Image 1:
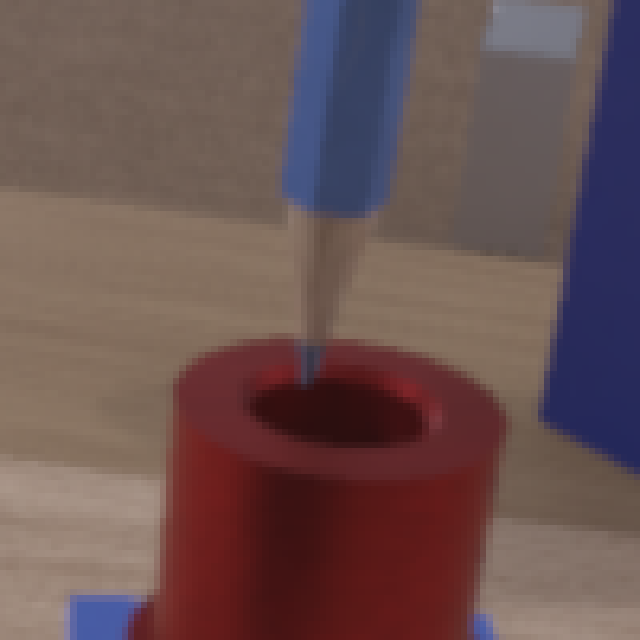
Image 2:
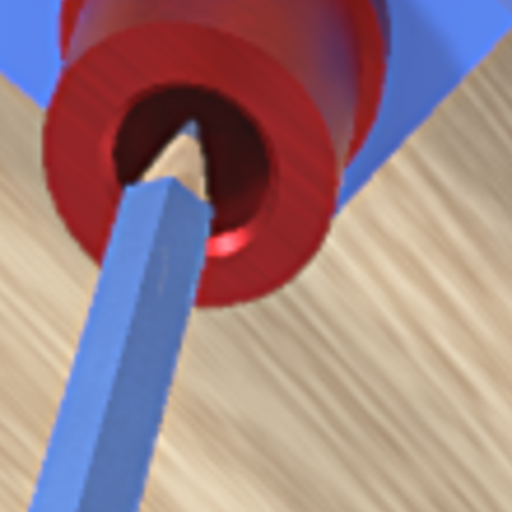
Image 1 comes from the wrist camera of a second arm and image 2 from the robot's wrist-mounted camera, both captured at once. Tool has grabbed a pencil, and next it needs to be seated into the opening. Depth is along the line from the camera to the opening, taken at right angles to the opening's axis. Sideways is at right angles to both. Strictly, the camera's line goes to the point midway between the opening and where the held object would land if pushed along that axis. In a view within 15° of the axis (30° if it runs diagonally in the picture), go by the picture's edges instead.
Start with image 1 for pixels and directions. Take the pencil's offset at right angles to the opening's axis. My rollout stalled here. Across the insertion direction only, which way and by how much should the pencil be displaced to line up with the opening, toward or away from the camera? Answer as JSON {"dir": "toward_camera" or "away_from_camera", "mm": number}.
{"dir": "toward_camera", "mm": 2.8}
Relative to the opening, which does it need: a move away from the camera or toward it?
toward
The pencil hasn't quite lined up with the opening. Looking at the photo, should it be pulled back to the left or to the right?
It should be pulled back to the right.
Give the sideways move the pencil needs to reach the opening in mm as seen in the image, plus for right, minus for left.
+2.6 mm
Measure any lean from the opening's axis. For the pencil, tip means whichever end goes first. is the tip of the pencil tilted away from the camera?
yes
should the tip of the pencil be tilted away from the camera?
no
